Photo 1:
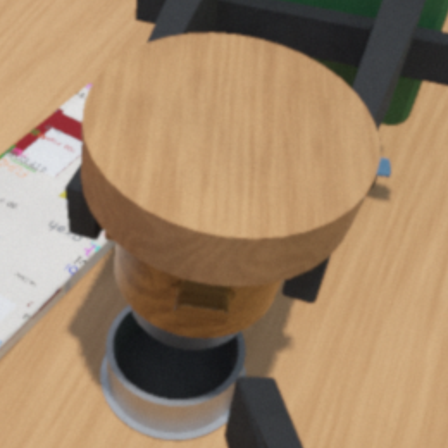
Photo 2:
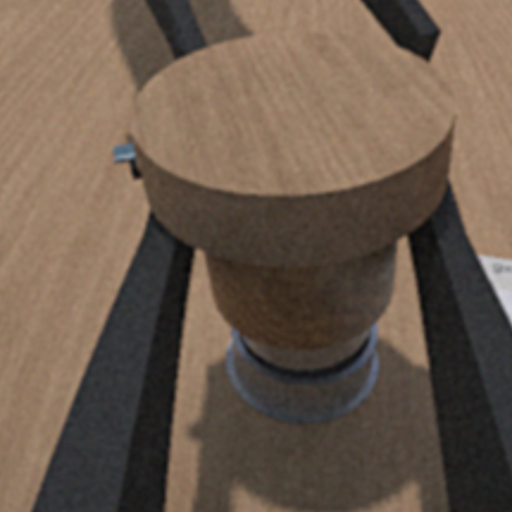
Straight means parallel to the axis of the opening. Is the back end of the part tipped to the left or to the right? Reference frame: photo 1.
right
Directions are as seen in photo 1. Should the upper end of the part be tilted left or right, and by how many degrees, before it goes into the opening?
Left, 5 degrees
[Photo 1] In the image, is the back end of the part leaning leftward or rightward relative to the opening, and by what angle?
Rightward, 5°
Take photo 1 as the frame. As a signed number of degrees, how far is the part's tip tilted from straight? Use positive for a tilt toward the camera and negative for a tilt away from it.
-2°
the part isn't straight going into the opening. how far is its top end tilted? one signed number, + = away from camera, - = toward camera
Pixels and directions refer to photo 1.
-2°
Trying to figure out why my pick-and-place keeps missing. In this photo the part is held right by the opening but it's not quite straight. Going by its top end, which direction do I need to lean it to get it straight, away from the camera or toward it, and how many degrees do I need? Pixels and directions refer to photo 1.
Away from the camera, 2°
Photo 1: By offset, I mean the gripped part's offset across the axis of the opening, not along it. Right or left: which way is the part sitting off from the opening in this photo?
right
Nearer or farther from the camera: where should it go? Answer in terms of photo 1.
nearer
